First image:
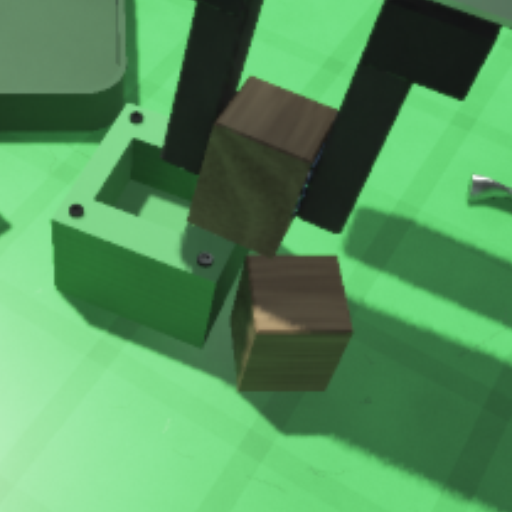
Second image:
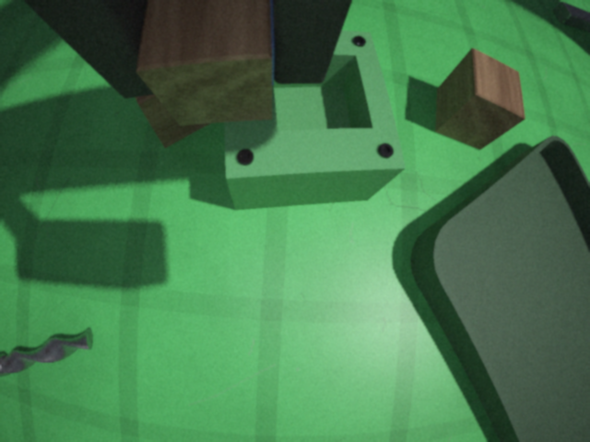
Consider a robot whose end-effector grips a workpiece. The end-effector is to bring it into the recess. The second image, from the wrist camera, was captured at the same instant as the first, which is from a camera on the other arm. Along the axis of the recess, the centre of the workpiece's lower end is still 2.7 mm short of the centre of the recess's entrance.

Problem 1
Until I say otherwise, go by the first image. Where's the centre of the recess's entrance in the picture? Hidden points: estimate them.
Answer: (156, 183)
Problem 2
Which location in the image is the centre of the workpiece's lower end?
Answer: (244, 214)
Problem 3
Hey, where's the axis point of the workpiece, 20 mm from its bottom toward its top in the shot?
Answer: (263, 161)
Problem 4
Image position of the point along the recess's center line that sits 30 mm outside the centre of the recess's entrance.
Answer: (163, 108)
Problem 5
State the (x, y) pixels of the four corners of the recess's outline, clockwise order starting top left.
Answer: (132, 137), (217, 167), (181, 233), (93, 199)
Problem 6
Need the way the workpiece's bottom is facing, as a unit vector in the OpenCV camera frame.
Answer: [-0.12, 0.65, 0.75]
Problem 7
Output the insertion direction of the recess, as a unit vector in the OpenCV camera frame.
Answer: [0.00, 0.56, 0.83]
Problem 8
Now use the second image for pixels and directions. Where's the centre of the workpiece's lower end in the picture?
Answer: (225, 81)
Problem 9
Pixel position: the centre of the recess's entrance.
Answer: (320, 88)
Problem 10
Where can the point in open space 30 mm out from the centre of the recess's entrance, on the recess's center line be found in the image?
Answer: (342, 19)
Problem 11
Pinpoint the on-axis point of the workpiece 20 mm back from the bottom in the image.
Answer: (215, 46)
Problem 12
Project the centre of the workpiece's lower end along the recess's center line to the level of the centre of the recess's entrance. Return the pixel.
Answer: (226, 87)
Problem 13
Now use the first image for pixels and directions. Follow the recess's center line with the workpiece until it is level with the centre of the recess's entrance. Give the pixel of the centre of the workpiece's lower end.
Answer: (243, 220)
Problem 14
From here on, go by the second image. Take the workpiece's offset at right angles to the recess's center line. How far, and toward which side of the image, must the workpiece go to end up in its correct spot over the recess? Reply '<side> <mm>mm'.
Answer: right 28.2mm
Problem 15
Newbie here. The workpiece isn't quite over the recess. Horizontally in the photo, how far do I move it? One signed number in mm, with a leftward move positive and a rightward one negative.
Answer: -28.2 mm
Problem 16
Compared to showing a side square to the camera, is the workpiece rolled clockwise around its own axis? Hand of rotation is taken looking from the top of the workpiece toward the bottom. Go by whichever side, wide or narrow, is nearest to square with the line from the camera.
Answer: yes
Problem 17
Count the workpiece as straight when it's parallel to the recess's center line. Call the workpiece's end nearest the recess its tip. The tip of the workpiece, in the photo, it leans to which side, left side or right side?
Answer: right
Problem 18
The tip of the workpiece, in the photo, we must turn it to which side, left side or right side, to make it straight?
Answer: left
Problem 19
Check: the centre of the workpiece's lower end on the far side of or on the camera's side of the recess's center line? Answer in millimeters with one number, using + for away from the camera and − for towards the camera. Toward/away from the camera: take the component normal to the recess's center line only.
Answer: -2.0
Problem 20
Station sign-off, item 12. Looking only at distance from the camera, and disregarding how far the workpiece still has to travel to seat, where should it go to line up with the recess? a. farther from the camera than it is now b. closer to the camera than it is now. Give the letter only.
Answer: a
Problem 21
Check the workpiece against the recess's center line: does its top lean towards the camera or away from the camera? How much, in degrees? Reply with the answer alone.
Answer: 10° towards
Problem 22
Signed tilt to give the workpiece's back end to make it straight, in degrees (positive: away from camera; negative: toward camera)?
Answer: +10°
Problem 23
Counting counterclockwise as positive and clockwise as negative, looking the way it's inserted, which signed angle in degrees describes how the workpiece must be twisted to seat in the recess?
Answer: 2°
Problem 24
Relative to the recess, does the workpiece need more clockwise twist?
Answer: No.
